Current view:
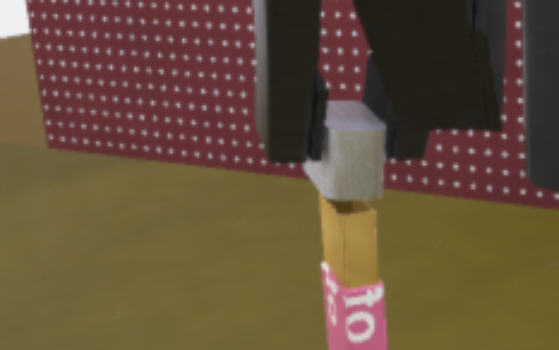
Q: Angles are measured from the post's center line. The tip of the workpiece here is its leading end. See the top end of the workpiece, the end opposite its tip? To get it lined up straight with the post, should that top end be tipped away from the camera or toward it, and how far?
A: Away from the camera, 2 degrees.

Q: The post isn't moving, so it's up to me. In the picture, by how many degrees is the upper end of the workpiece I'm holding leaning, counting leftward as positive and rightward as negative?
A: -7°

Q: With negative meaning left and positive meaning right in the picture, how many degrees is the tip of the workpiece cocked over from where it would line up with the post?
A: -7°

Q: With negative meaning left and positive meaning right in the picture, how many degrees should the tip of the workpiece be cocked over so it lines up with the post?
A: 7°
